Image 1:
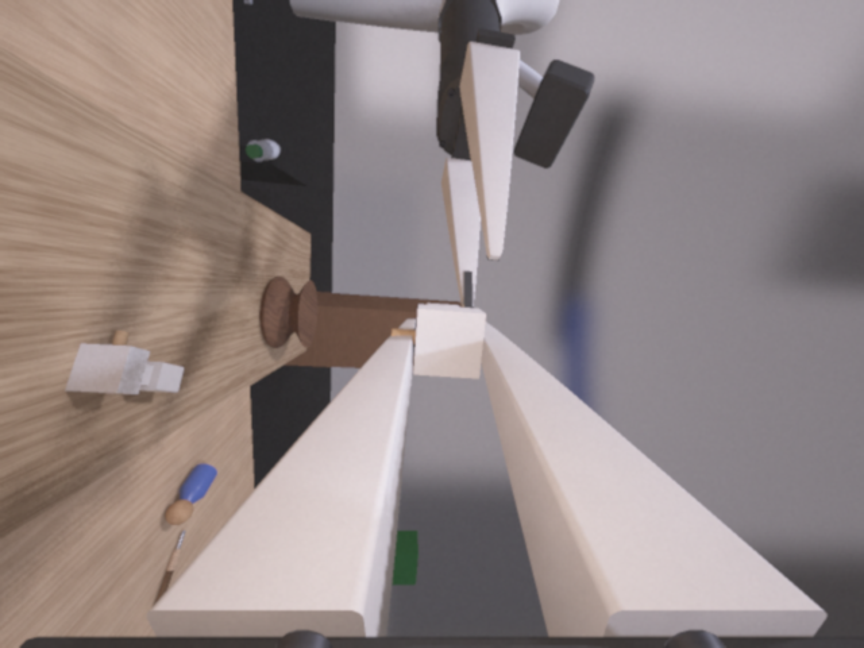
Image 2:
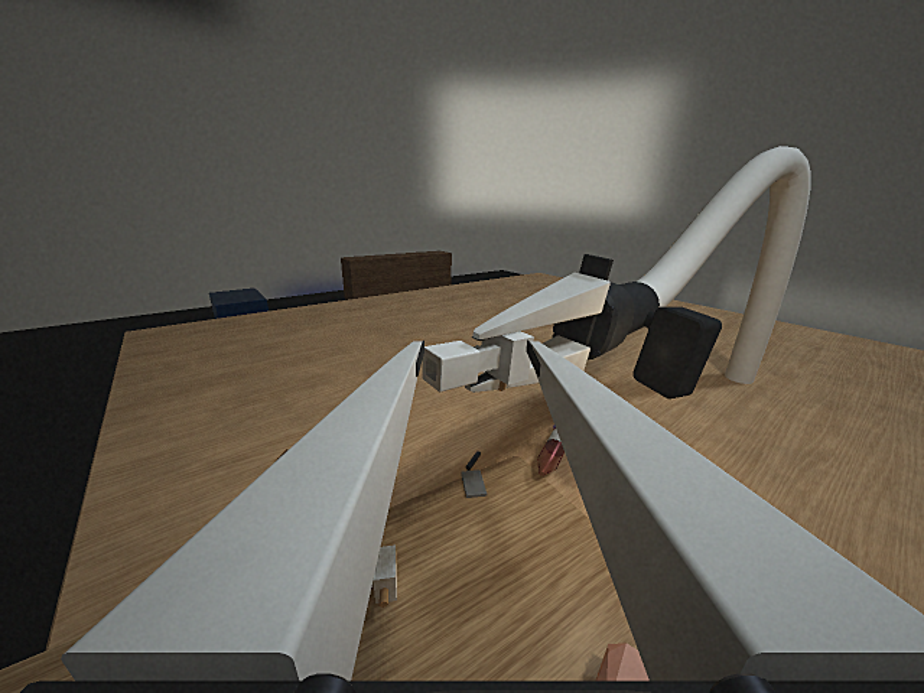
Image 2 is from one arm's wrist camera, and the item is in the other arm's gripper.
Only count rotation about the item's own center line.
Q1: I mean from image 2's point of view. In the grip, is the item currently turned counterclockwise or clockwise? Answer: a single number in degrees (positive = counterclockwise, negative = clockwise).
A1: 4
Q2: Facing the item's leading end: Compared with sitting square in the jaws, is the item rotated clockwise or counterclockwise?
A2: Counterclockwise
